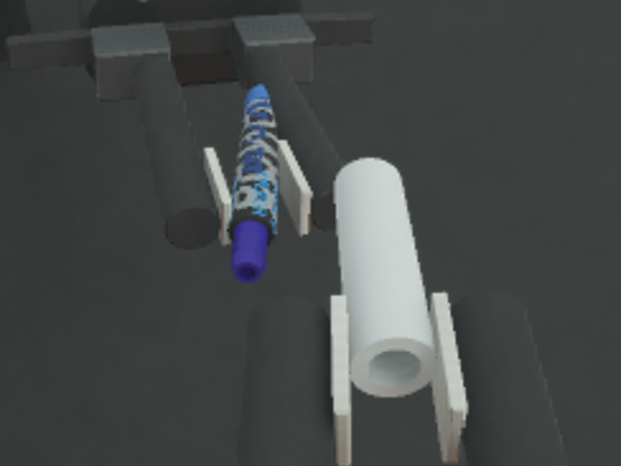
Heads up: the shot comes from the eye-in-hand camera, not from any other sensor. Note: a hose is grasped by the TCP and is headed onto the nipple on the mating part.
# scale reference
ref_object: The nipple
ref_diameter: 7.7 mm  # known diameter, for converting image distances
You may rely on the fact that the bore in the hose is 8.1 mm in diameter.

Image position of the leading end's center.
(367, 185)

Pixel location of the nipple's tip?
(247, 272)

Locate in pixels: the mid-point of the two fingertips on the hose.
(387, 321)

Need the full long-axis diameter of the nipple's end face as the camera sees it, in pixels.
28 px

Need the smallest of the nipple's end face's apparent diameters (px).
21 px

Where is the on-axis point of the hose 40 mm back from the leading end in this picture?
(388, 333)

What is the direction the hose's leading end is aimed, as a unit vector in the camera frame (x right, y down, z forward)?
[-0.07, -0.54, 0.84]

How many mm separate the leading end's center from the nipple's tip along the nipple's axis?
1 mm

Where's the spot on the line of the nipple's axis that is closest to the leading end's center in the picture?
(246, 276)

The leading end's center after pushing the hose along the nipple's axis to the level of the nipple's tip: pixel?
(367, 182)

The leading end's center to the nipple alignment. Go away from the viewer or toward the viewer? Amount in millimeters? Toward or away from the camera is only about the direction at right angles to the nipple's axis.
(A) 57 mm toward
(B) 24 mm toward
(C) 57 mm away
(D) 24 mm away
D

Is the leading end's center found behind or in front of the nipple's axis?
In front

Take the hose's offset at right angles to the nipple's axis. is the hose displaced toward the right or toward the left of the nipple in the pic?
toward the right
